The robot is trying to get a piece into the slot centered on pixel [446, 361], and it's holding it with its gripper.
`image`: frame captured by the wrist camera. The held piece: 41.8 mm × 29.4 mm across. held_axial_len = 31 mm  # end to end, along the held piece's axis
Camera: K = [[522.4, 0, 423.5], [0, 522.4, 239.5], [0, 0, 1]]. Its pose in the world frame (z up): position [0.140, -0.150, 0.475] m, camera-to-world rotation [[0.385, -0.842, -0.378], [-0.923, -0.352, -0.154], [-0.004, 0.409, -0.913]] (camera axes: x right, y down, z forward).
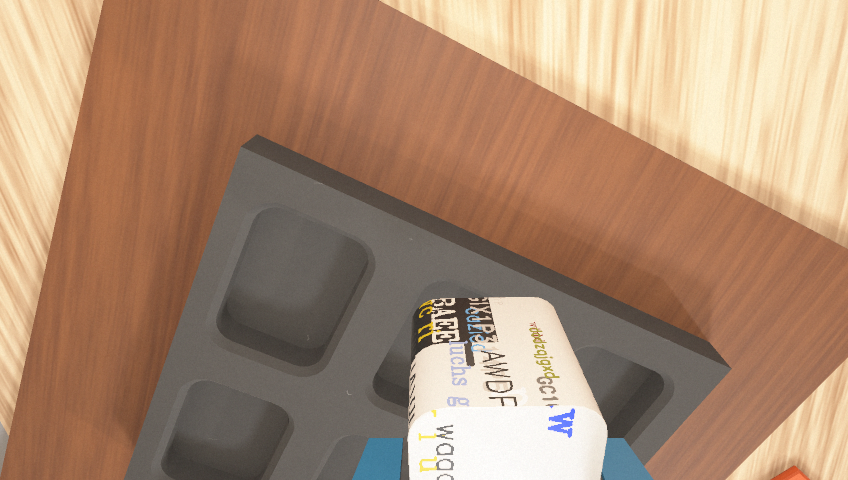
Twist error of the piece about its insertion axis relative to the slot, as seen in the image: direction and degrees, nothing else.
counterclockwise 27.2°

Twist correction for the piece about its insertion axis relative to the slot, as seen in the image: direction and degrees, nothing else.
clockwise 27.2°

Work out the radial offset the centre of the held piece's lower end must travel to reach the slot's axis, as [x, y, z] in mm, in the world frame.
[-16.6, 0.0, 0.0]

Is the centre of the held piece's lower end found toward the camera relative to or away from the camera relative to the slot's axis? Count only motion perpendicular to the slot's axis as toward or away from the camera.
Toward

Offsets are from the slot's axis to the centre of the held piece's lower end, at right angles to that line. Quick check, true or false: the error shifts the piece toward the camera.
True

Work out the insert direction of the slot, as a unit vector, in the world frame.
[0.00, 0.00, -1.00]

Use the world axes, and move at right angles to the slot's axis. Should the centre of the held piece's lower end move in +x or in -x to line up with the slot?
-x

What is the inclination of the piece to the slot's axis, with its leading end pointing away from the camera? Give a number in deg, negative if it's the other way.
0.3

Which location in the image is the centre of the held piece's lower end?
(482, 382)

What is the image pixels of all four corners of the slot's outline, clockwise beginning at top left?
(431, 277), (534, 322), (459, 433), (364, 396)

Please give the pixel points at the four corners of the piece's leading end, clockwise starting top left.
(410, 298), (559, 295), (544, 454), (416, 457)

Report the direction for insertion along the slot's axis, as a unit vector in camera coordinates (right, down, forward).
[0.00, -0.41, 0.91]

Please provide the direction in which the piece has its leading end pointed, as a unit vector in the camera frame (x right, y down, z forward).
[0.00, -0.40, 0.92]

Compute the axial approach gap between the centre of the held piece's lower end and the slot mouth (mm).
27.6 mm

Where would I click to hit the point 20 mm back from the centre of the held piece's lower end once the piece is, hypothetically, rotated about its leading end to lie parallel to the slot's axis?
(493, 456)

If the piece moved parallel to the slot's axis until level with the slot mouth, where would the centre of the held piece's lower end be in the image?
(472, 313)
